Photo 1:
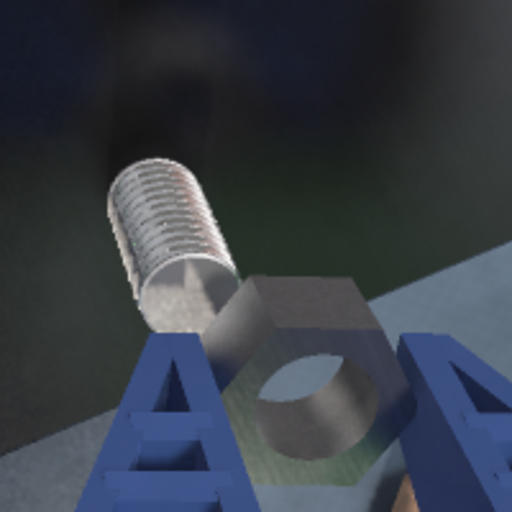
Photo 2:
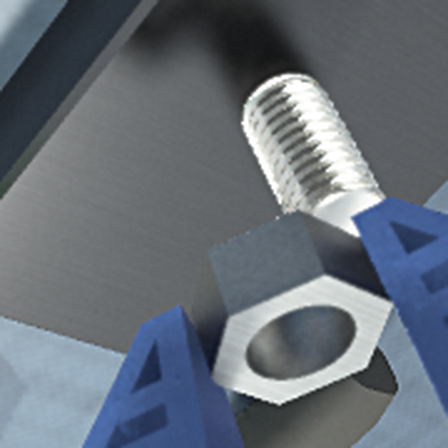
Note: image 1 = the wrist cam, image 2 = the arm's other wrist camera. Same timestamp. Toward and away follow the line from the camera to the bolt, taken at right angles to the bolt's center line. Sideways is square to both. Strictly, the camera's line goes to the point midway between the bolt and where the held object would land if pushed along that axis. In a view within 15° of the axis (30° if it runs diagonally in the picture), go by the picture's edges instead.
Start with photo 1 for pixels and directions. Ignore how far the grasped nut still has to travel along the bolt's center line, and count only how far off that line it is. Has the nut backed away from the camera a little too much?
Yes
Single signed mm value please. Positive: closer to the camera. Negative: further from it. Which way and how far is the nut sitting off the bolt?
-6
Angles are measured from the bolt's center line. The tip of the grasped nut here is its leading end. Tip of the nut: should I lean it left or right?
Right.
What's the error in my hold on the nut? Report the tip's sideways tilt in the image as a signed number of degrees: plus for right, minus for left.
-2°
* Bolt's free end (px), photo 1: (192, 299)
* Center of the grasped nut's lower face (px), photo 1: (286, 351)
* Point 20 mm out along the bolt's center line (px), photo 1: (243, 434)
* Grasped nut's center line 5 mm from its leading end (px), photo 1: (303, 384)
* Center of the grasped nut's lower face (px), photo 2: (276, 275)
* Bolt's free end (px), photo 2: (344, 226)
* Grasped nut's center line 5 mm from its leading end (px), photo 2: (291, 315)
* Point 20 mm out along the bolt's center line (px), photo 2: (420, 382)
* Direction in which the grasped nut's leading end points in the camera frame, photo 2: [-0.09, -0.70, 0.70]
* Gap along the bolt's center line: 4 mm
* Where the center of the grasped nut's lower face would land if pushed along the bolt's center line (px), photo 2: (264, 247)
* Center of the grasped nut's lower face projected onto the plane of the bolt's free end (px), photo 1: (275, 327)
